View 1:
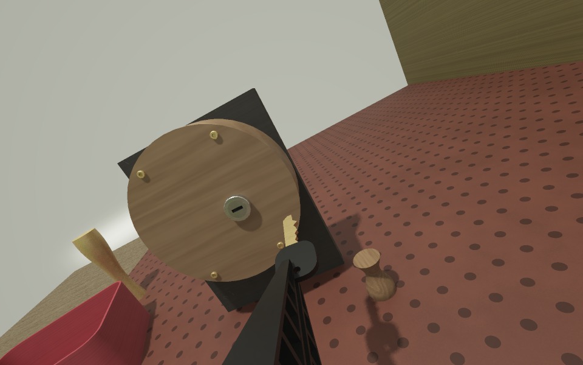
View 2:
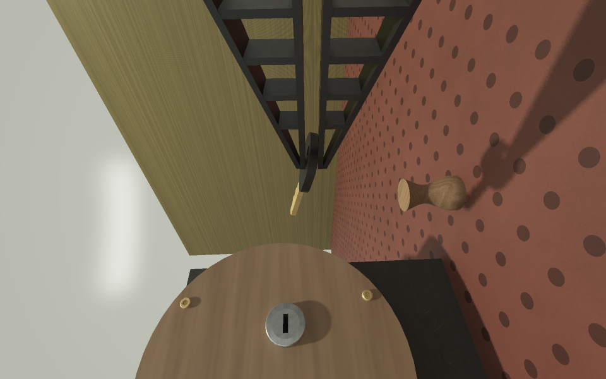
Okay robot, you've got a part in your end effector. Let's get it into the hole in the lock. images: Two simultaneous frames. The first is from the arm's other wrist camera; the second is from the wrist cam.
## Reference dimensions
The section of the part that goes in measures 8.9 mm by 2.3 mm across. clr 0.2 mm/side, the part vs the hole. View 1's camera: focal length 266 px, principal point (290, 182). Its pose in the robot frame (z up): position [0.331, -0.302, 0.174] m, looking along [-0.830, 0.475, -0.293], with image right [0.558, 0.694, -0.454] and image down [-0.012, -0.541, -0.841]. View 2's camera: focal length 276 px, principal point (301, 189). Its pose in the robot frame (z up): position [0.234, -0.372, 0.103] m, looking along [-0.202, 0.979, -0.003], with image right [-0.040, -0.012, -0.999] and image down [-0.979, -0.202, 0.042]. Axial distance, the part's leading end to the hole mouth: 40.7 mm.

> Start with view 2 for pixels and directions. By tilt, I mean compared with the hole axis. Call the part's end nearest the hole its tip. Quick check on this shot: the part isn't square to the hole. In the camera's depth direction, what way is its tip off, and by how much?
Away from the camera, 3°
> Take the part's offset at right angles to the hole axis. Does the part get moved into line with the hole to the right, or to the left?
left
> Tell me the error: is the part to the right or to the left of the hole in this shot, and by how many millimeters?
To the right, 11.9 millimeters
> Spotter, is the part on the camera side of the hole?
No
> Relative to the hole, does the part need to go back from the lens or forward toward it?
Forward toward the lens, 41.6 mm.
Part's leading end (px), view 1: (289, 216)
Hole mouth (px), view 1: (237, 209)
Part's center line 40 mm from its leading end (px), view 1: (297, 268)
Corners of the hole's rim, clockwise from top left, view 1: (231, 210), (241, 205), (243, 208), (233, 213)
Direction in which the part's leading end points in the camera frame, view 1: [-0.09, -0.52, 0.85]
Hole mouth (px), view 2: (285, 323)
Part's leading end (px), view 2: (292, 211)
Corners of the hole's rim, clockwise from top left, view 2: (283, 313), (288, 313), (288, 332), (282, 333)
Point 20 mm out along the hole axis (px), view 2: (282, 312)
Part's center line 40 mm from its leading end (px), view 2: (310, 155)
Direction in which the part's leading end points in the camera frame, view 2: [-0.21, 0.62, 0.76]
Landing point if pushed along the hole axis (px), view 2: (295, 248)
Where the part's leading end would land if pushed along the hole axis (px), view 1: (289, 192)
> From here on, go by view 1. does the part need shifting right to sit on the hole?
no
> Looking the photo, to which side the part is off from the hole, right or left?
Right
